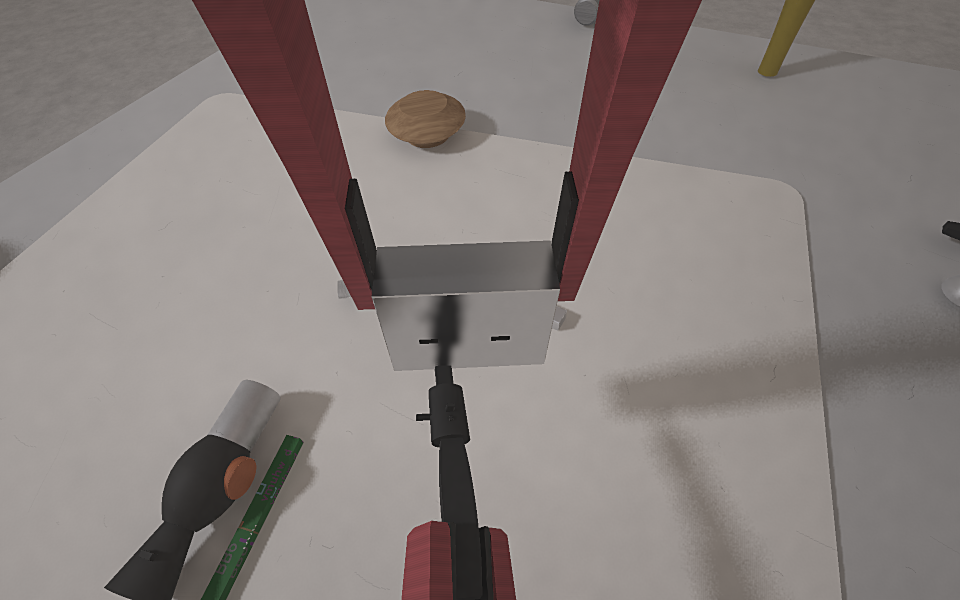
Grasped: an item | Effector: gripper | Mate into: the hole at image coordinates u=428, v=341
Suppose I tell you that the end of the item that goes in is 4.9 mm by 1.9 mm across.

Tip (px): (442, 367)
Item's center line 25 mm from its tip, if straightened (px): (443, 449)
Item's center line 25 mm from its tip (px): (451, 446)
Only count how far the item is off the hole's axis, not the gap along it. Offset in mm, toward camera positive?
-14 mm
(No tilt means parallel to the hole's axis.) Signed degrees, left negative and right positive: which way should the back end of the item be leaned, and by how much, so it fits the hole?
-5°
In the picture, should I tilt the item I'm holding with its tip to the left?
No
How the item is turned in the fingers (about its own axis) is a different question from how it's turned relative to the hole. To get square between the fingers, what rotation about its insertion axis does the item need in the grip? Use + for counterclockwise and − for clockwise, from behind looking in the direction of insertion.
-29°
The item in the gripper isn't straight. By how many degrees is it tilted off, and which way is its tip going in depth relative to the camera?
4°, tip away from the camera
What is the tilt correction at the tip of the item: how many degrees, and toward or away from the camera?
4° toward the camera
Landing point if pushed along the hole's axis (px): (442, 366)
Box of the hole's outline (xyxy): [418, 338, 438, 344]
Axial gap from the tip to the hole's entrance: 0 mm
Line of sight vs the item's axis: 57°
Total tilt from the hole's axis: 6°
